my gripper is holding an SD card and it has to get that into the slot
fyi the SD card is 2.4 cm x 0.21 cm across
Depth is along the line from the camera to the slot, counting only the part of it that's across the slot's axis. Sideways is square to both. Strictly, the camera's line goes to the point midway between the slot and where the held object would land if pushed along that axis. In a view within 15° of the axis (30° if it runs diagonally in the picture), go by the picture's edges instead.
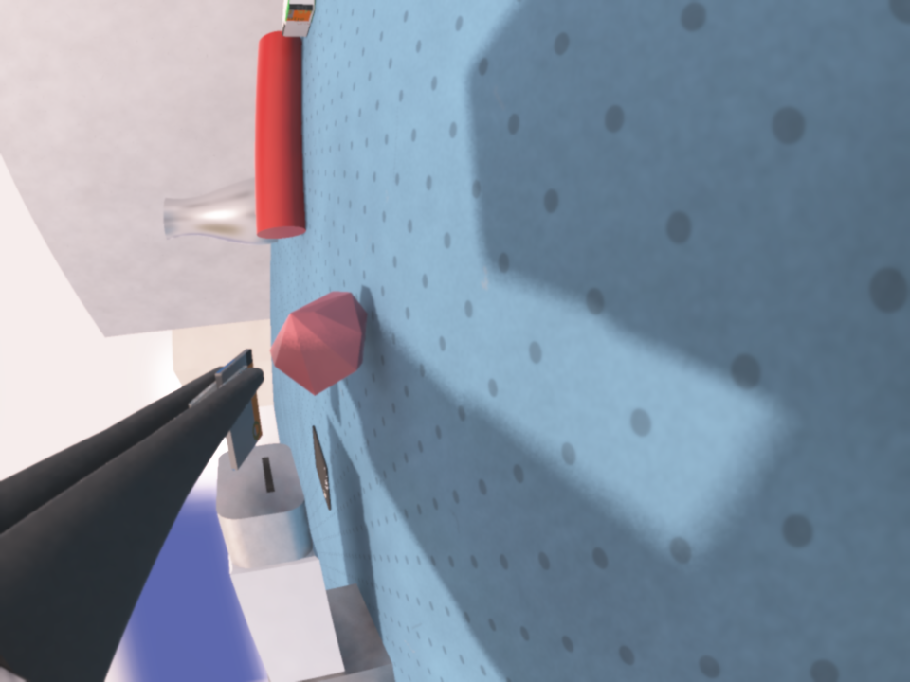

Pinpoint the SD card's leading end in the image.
(248,451)

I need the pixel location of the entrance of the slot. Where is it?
(267,473)

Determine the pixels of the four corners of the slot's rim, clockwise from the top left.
(261,457), (268,456), (275,491), (266,492)

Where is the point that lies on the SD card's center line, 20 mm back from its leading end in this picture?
(239,396)

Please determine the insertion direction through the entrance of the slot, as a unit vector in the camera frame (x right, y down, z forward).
[0.00, 0.97, 0.25]

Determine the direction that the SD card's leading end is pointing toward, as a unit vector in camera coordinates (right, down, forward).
[-0.02, 0.96, 0.28]

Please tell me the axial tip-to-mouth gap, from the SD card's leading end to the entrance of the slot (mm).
7.2

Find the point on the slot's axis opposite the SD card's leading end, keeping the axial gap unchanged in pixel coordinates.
(264,454)

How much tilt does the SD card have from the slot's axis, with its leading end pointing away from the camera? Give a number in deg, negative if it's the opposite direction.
3

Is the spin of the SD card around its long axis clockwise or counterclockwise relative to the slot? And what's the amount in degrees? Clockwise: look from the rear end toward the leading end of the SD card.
24° clockwise

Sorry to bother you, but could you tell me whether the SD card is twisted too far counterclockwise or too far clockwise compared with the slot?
Clockwise

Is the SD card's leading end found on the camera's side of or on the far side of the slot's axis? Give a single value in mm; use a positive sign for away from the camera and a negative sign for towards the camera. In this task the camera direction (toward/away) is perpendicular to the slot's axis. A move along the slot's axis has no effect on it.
3.7

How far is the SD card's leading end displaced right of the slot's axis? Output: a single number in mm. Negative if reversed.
-5.2

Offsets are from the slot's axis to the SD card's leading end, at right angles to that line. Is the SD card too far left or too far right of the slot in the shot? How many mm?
Left, 5.2 mm
